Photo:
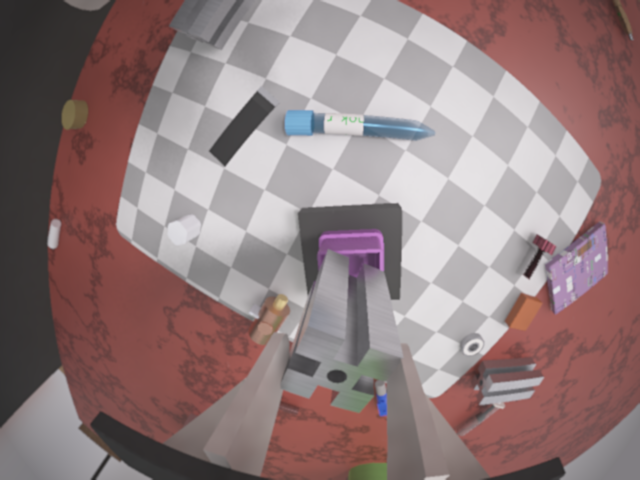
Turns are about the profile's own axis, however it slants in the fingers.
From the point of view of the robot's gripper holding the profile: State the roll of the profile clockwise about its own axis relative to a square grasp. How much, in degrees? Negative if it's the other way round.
+19

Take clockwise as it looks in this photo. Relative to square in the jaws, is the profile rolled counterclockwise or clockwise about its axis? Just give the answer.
Clockwise

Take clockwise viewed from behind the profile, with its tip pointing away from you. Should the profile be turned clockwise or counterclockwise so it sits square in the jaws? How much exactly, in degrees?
19° counterclockwise
